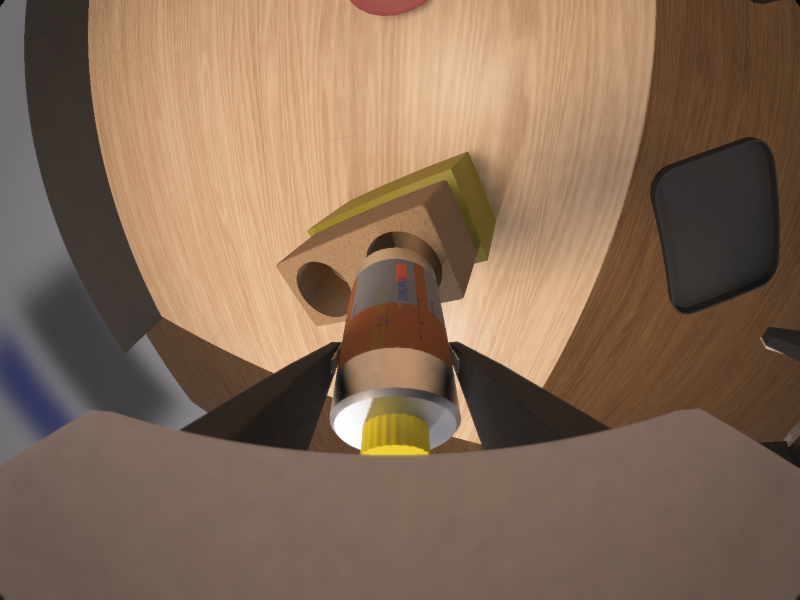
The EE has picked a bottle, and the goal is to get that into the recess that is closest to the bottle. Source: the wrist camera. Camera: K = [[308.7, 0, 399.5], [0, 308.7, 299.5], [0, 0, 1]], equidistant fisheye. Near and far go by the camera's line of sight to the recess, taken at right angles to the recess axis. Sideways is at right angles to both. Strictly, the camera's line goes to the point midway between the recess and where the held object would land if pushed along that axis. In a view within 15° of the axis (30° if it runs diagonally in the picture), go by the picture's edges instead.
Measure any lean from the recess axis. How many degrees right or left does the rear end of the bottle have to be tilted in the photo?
17.8° left.
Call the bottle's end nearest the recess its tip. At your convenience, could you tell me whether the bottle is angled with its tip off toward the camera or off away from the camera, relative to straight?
Away
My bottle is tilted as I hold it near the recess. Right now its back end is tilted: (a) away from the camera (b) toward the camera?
b
